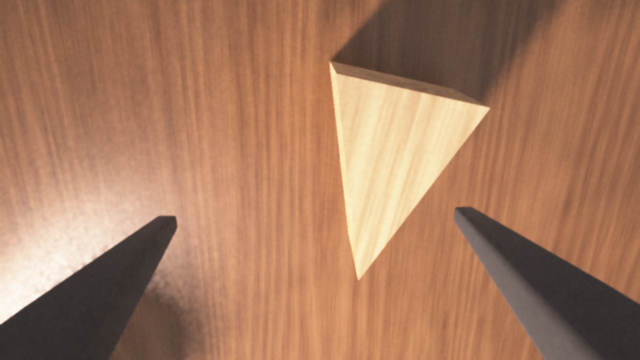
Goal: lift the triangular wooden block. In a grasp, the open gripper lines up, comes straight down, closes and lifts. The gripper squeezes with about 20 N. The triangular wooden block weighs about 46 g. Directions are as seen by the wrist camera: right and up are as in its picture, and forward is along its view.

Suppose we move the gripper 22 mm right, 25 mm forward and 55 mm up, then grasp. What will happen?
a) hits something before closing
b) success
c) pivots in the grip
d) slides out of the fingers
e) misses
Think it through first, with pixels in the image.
Open fingertips: (259, 66) and (491, 61)
Their height above the table: 17 mm
Way in: clear.
The fingers overlap it by 21 mm from their tips.
They meet a corner or a slope.
That's too steep for friction to hold.
Answer: d

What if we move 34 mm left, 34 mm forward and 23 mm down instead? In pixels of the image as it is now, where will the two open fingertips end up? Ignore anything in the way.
(118, 272) and (339, 264)

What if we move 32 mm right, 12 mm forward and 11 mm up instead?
(284, 185) and (536, 178)
